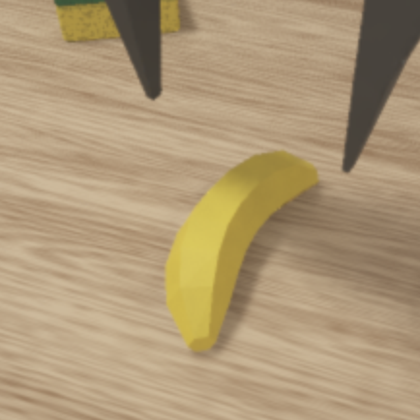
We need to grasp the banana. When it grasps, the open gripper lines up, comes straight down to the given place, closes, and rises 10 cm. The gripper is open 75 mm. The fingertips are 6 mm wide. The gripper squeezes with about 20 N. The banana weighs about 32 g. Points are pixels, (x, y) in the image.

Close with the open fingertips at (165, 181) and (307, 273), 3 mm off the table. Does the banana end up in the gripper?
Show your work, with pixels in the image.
Way in: clear.
The fingers overlap it by 20 mm from their tips.
Width at the pads: 27 mm
Once gripped, the pads press on it head-on.
Weight: about 32 g
Center of mass: (234, 224), 6 mm horizontally from the middle of where it's gripped
The pads can hold that.
Answer: Yes.
